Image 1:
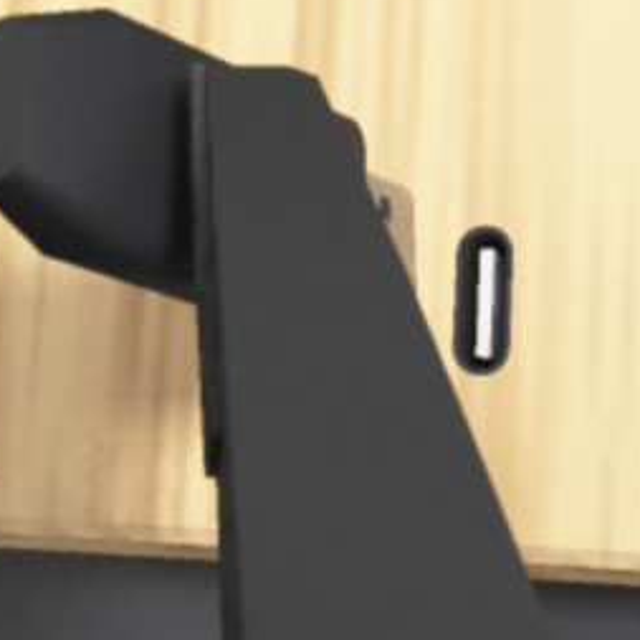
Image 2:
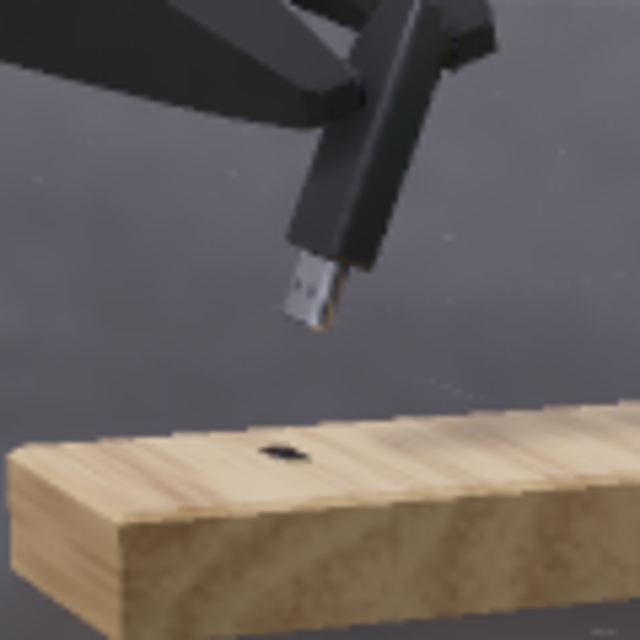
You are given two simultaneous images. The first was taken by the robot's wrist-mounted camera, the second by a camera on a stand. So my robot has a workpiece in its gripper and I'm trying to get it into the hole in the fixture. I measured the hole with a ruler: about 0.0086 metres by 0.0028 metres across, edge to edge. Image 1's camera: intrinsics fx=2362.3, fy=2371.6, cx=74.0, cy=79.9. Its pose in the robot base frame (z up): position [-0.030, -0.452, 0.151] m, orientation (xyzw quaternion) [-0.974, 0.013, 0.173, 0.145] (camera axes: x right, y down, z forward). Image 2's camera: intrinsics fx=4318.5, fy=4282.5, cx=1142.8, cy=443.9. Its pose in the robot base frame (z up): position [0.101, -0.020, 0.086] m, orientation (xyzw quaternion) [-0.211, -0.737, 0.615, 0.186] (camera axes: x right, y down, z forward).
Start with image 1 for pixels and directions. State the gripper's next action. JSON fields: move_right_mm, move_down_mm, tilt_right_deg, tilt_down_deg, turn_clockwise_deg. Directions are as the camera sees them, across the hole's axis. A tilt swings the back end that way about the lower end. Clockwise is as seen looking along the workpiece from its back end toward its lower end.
{"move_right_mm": 2.3, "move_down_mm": 0.1, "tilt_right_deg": 20, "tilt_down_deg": 3, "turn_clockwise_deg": 6}
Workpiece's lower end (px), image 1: (399, 256)
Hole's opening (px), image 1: (482, 300)
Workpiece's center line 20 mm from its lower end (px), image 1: (182, 172)
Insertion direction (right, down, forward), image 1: [0.34, 0.28, 0.90]
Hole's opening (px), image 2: (285, 454)
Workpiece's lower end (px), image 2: (304, 323)
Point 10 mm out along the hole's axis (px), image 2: (283, 355)
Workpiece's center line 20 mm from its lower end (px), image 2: (370, 134)
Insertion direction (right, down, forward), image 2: [-0.01, 0.98, 0.18]
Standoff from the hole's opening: 13.1 mm
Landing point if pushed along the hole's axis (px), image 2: (307, 452)
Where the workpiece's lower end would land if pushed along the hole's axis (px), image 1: (446, 301)
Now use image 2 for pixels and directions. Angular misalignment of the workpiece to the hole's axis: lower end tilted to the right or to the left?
Left
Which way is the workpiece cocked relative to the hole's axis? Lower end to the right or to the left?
Left
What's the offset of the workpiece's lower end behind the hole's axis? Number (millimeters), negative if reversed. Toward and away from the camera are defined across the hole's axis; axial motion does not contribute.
0.8
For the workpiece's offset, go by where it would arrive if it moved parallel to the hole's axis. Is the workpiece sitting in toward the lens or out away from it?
out
